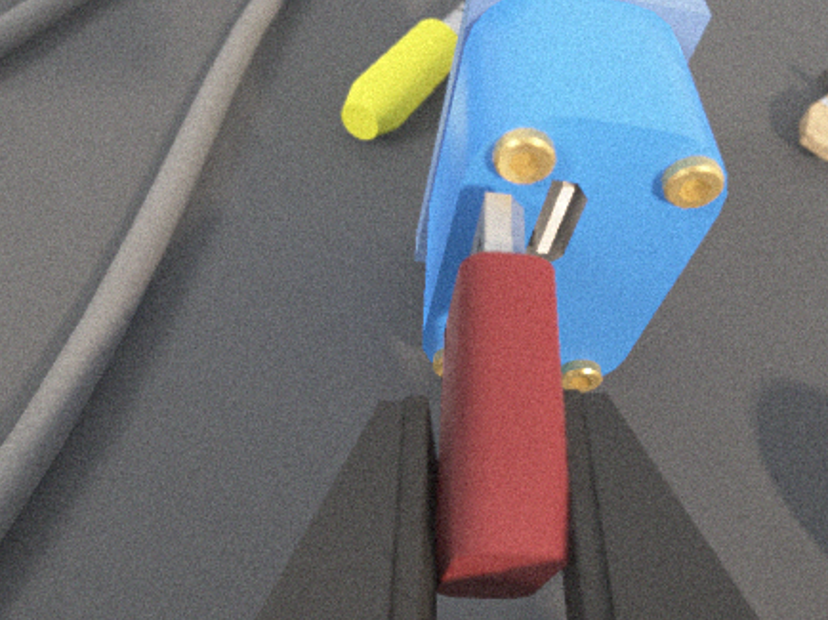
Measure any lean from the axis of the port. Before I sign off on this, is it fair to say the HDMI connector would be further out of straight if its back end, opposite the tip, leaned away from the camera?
Yes

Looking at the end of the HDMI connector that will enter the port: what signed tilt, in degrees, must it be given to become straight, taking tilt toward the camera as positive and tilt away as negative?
-6.1°

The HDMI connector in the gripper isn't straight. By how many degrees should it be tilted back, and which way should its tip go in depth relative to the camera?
6.1°, tip away from the camera

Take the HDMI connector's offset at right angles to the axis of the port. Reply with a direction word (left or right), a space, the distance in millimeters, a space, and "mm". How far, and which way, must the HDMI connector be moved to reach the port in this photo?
right 6.9 mm

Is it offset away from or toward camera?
Toward

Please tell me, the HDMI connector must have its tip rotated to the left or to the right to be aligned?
To the left.

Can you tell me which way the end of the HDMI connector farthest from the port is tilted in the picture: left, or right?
Left

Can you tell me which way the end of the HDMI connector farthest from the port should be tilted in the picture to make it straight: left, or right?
Right

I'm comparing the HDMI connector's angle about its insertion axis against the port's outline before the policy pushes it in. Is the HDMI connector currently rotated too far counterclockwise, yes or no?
Yes.

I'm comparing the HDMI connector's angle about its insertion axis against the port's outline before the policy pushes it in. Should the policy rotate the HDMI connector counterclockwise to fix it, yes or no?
No.
